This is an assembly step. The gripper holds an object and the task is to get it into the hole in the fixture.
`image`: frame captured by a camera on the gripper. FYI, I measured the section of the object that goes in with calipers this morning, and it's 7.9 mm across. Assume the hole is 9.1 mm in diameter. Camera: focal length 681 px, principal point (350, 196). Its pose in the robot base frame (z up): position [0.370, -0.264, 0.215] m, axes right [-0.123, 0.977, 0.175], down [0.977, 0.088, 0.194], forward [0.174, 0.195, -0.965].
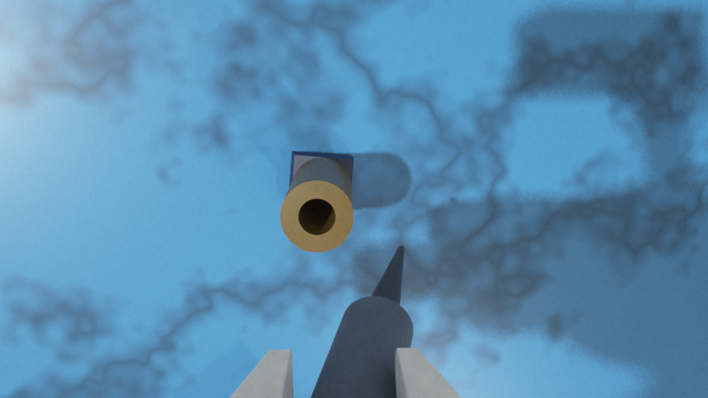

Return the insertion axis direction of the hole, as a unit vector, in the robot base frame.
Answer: [-0.01, 0.16, -0.99]
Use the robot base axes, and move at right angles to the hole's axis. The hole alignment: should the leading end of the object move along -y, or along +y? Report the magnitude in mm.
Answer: -y, 20.8 mm
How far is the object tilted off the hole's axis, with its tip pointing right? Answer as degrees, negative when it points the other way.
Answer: 12
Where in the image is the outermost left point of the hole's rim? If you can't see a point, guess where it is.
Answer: (298, 216)
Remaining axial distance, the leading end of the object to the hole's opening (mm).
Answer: Can't tell exactly from nearly end-on: probably 0 to 10 mm. A look from the side would settle it.
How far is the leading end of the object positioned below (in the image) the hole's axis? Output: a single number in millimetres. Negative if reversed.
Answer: 7.0
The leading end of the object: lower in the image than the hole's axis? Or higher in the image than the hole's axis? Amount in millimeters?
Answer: lower, 7.0 mm
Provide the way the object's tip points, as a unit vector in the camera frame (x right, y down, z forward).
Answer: [0.20, -0.37, 0.91]
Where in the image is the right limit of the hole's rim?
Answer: (335, 216)
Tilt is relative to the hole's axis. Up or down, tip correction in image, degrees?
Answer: Down 11°
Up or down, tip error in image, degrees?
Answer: Up 11°
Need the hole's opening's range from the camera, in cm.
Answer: 16.6 cm
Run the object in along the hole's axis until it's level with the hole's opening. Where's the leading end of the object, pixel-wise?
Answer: (399, 244)
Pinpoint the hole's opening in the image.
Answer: (316, 216)
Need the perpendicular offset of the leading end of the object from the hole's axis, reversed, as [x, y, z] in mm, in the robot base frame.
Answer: [-4.4, -20.8, -3.4]
